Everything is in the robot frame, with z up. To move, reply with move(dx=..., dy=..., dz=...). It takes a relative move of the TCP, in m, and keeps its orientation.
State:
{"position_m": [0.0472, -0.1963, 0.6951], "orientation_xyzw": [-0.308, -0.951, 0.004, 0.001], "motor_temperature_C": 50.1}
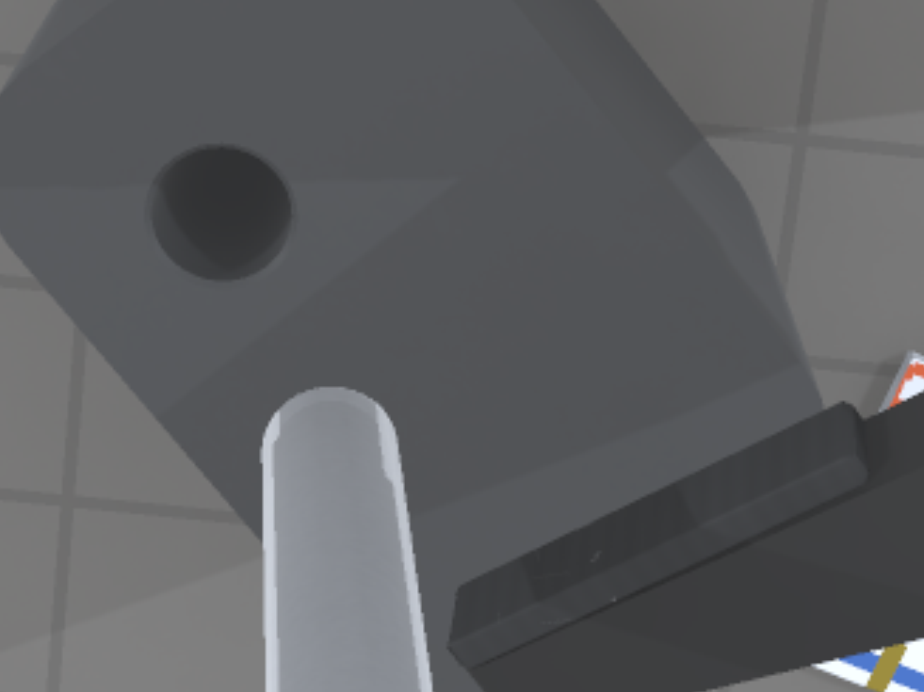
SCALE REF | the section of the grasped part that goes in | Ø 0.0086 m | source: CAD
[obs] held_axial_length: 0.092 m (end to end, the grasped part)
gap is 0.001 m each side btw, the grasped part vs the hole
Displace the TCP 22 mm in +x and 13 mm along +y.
move(dx=0.0220, dy=0.0130, dz=0.0000)
